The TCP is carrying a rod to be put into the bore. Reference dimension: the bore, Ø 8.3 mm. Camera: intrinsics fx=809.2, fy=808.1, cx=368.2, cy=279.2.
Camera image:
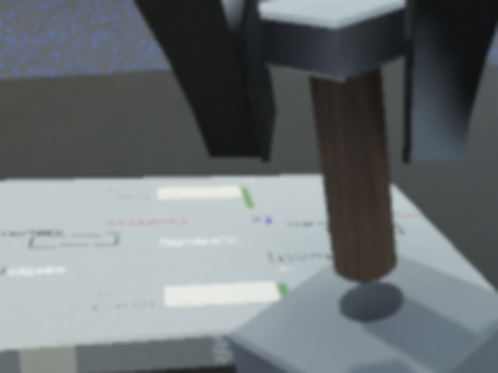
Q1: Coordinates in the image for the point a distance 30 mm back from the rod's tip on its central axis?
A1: [339, 14]
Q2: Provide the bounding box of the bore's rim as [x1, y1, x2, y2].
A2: [338, 281, 404, 322]
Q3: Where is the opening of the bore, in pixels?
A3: [371, 301]
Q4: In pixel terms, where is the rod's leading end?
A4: [365, 269]
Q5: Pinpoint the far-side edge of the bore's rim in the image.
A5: [368, 282]
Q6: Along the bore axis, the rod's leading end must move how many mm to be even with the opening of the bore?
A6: 4.8 mm
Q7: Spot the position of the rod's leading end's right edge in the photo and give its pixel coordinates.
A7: [391, 266]
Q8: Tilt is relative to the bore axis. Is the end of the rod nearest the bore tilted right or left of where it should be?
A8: left
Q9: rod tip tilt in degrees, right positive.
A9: -4
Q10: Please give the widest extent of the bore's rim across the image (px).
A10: 67 px
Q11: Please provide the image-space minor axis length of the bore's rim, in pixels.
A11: 40 px
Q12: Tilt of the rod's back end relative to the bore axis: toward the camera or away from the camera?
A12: away
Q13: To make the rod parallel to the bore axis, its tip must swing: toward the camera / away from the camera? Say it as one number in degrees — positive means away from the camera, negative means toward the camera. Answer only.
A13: +5
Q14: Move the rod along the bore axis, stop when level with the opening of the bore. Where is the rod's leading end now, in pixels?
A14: [371, 300]
